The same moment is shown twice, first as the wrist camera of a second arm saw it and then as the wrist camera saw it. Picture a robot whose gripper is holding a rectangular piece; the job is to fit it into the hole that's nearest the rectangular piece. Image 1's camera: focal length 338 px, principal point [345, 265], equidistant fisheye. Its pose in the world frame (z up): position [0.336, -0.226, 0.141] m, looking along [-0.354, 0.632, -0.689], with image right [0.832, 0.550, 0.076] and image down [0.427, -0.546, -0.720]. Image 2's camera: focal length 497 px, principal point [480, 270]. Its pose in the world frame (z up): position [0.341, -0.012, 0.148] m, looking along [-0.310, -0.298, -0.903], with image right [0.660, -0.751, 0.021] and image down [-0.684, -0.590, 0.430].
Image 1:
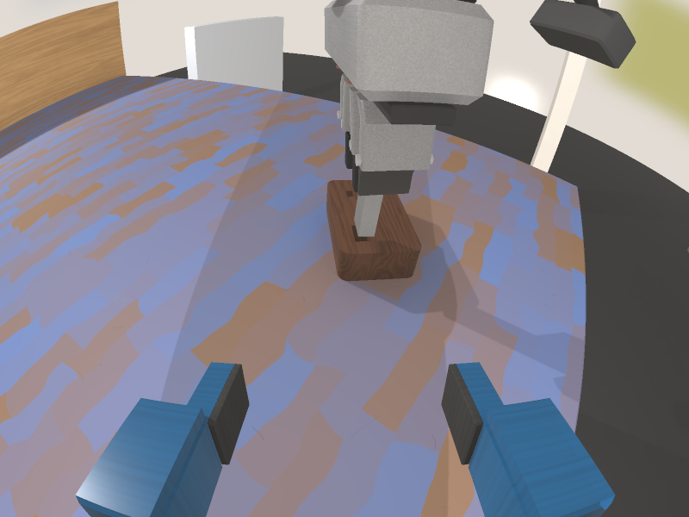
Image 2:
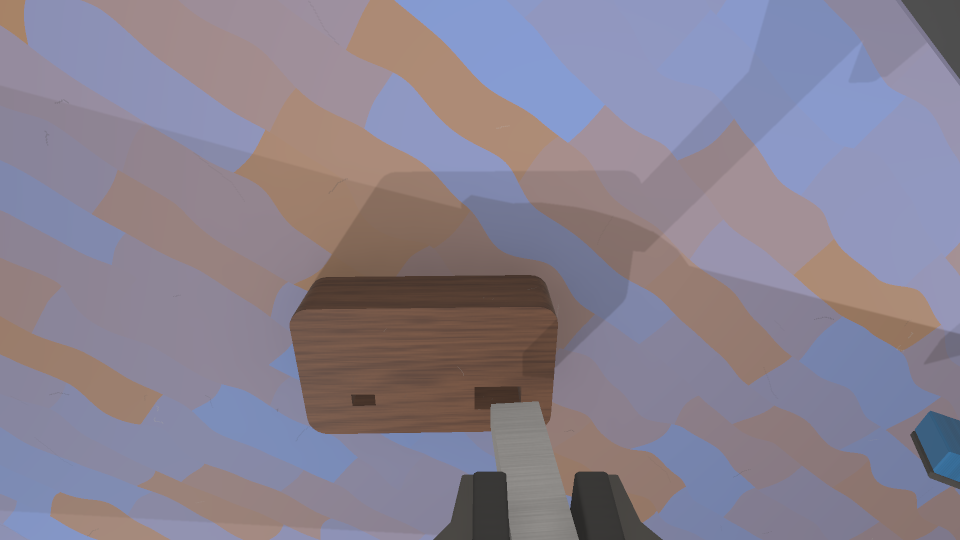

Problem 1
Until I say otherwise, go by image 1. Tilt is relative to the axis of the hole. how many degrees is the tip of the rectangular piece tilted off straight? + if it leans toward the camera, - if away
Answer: -3°
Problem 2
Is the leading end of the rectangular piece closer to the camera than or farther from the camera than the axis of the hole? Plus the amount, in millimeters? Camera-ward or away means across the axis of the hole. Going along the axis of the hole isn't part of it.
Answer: Closer, 4.5 mm
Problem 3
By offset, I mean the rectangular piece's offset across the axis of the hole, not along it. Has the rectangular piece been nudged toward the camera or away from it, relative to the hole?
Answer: Toward it
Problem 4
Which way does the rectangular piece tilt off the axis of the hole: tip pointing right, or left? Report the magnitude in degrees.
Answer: Left, 2°
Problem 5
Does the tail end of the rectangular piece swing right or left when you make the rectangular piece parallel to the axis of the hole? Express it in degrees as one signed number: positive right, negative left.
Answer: -2
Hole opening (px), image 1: [361, 233]
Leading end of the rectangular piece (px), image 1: [363, 227]
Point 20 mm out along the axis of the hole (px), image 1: [364, 204]
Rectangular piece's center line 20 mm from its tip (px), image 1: [369, 198]
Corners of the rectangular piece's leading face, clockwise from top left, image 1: [354, 219], [369, 219], [374, 236], [358, 236]
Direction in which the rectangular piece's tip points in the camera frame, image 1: [-0.11, 0.68, 0.73]
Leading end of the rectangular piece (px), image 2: [514, 414]
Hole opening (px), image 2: [497, 398]
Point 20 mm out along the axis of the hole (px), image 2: [501, 444]
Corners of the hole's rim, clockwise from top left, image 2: [474, 387], [521, 386], [520, 408], [474, 409]
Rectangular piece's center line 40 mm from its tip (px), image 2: [539, 528]
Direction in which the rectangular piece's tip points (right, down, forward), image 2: [-0.08, -0.41, 0.91]
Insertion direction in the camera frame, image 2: [-0.02, -0.43, 0.90]
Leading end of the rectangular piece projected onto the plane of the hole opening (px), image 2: [512, 397]
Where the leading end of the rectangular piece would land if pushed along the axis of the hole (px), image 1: [362, 238]
